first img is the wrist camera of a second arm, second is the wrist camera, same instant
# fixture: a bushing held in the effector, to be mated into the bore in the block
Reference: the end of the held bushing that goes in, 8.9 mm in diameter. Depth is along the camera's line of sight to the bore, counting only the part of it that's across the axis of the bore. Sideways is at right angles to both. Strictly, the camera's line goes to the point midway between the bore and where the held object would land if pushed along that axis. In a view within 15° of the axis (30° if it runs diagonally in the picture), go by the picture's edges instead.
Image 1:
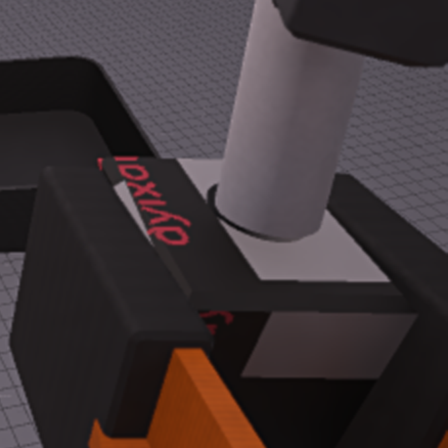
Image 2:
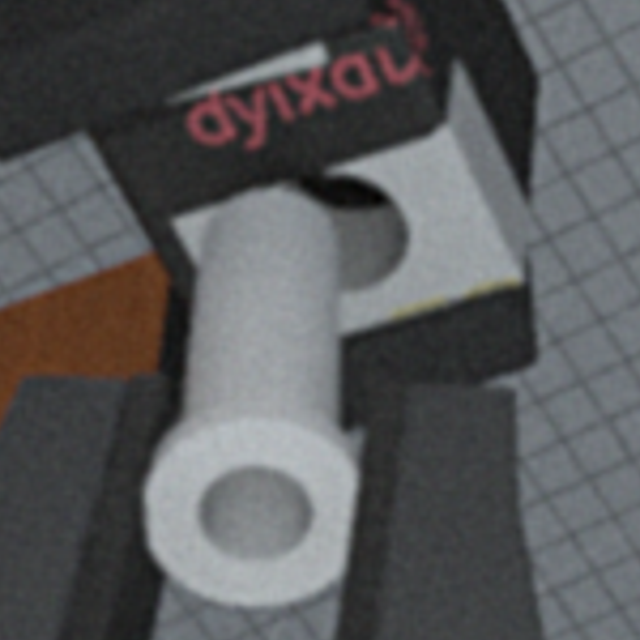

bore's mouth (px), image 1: (256, 210)
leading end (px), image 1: (266, 211)
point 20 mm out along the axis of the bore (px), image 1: (332, 33)
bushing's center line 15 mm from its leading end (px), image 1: (301, 64)
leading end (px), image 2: (270, 251)
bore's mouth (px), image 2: (336, 233)
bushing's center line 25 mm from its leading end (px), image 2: (258, 463)
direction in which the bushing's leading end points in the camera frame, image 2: [-0.08, -0.44, 0.89]
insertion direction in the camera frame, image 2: [0.04, -0.54, 0.84]
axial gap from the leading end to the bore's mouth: 0.0028 m
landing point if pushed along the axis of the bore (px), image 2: (276, 227)
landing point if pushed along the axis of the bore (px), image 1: (257, 233)
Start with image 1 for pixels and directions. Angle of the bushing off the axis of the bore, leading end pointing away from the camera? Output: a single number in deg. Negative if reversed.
-4
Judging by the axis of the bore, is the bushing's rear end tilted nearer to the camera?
no
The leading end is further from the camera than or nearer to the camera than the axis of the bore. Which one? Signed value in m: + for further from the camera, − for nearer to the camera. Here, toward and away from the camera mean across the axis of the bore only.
-0.0039
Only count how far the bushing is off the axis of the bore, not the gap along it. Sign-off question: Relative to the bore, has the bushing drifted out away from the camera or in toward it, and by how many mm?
In toward the camera, 3.9 mm
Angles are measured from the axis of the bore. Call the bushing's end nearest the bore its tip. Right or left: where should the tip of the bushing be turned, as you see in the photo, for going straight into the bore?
left
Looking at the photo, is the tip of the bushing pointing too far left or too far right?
It's pointing too far right.
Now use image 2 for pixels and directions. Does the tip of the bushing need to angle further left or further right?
Further right
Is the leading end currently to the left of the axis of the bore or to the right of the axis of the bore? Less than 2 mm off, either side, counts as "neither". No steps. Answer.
left
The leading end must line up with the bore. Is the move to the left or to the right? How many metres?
right, 0.0039 m
